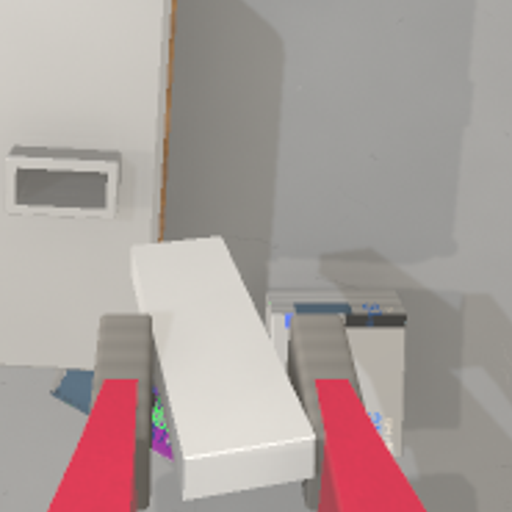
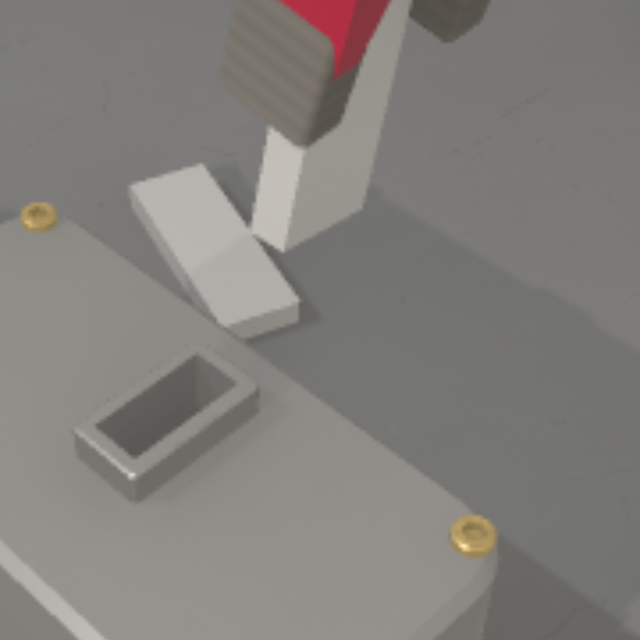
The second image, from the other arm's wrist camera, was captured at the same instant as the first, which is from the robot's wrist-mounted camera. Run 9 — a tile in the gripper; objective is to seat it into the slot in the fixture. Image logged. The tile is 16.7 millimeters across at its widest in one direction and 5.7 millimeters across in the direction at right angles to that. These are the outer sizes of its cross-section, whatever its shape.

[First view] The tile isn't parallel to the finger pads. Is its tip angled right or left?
left
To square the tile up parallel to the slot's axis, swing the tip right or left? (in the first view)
right
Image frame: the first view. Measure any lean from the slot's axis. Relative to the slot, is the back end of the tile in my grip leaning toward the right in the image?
Yes
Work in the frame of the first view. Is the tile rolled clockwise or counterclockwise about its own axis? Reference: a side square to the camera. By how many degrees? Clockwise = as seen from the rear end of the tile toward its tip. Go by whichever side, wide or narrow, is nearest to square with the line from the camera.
18° clockwise
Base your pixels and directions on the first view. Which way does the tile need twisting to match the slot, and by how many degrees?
Clockwise, 3°
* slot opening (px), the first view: (61, 188)
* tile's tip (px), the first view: (176, 255)
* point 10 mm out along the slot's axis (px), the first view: (53, 212)
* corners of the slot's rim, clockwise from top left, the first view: (16, 167), (107, 172), (105, 209), (14, 204)
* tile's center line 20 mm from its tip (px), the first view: (201, 326)
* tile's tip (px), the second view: (306, 221)
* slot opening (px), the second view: (166, 404)
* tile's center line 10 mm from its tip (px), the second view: (320, 156)
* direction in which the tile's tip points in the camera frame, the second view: [-0.11, 0.79, 0.61]
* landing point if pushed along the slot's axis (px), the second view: (301, 322)
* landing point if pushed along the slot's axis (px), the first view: (176, 204)
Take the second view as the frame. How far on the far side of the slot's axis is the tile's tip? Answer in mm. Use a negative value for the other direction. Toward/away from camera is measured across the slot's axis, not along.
+15.7
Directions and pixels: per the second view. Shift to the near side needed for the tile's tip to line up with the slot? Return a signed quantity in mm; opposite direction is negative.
+15.7
